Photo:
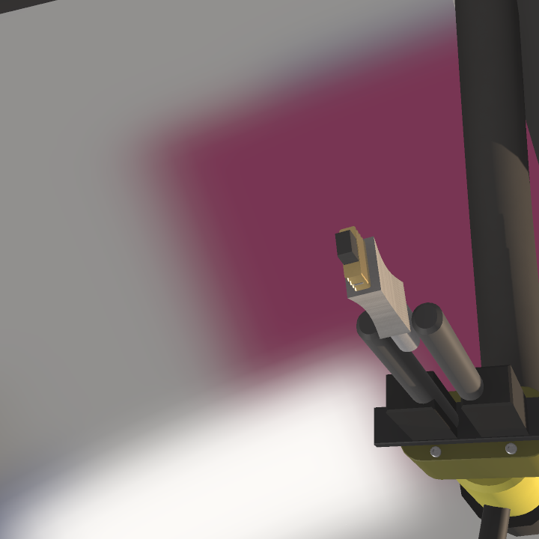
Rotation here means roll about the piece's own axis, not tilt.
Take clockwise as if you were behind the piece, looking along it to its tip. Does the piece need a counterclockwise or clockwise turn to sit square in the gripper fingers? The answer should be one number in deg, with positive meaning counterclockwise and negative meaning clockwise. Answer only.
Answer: 7.3
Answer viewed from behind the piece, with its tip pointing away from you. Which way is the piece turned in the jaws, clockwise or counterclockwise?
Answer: Clockwise
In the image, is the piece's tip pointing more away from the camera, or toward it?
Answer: Toward
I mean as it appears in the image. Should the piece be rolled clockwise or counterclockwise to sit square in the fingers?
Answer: Clockwise
